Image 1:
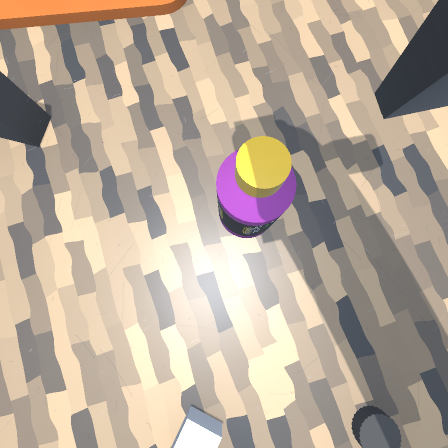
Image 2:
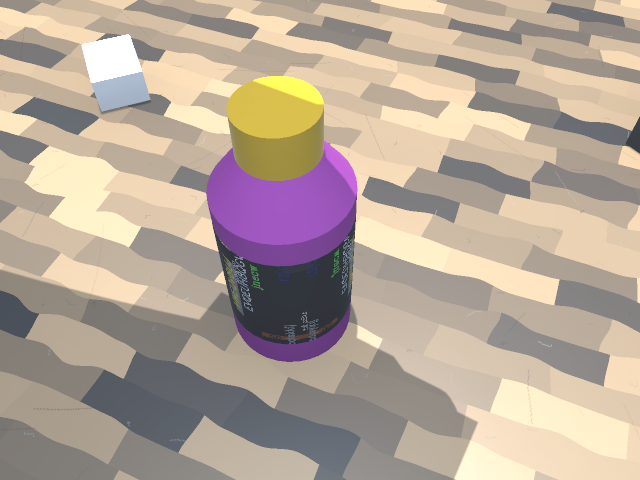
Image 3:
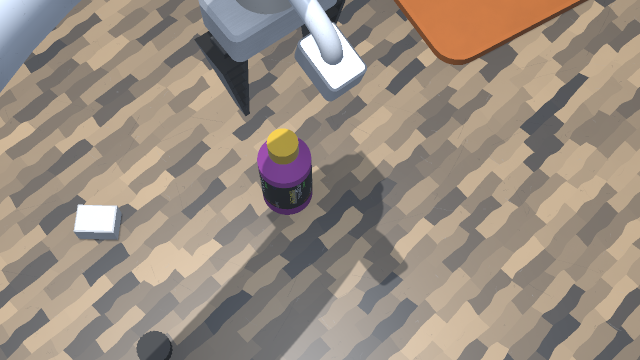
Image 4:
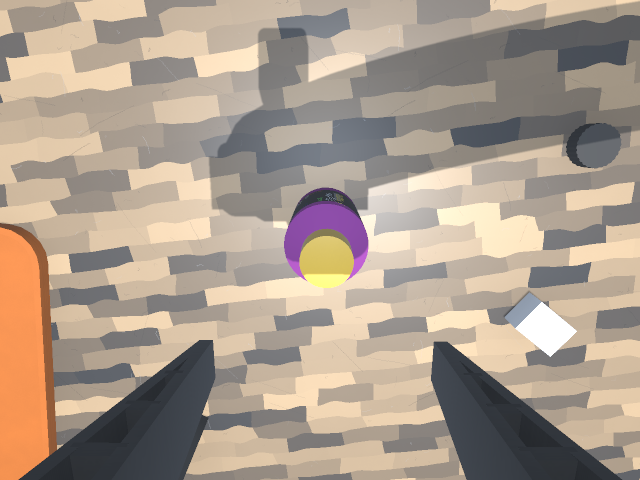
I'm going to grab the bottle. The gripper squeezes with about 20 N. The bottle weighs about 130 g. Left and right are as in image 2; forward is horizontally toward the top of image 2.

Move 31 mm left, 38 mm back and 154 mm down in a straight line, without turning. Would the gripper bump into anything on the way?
No
